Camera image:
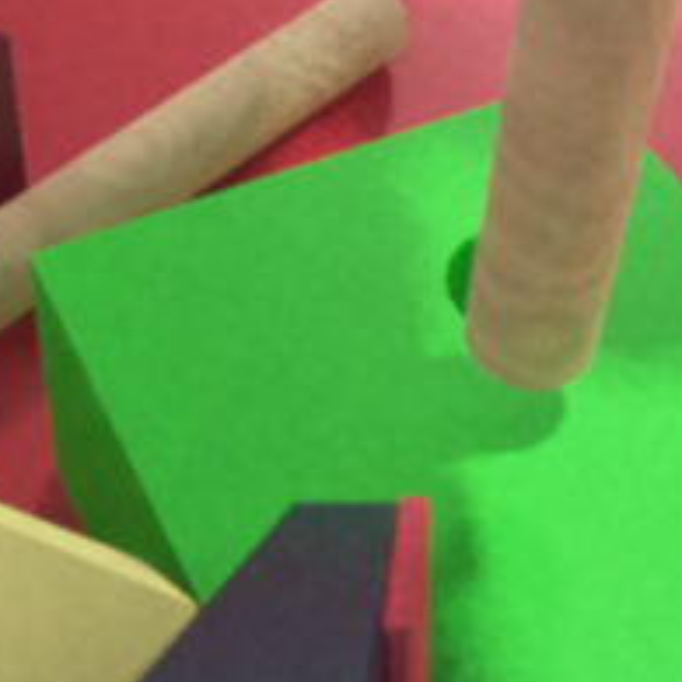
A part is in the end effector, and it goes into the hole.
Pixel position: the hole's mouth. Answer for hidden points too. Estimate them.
(522, 281)
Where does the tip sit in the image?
(527, 347)
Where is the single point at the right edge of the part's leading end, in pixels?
(575, 355)
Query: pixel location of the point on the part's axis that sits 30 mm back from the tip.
(591, 31)
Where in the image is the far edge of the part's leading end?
(531, 310)
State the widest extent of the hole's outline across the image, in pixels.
156 px
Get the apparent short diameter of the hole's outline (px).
115 px
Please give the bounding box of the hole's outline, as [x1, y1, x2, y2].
[445, 225, 600, 341]
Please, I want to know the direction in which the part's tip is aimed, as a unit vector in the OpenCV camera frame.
[-0.12, 0.76, 0.64]
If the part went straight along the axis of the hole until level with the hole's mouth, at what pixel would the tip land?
(520, 401)
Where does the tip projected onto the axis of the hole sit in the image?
(529, 227)
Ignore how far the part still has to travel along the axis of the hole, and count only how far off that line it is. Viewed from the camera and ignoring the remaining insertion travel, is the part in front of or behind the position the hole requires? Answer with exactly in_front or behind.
in_front
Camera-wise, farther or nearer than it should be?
Nearer
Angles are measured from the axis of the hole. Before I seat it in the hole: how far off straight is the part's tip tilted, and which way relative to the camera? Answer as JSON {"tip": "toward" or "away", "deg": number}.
{"tip": "away", "deg": 3}
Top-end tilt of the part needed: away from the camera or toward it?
The top end needs tilting 3° away from the camera.
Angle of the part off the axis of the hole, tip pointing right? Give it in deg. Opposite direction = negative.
-3
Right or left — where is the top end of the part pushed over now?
It is pushed over to the right.
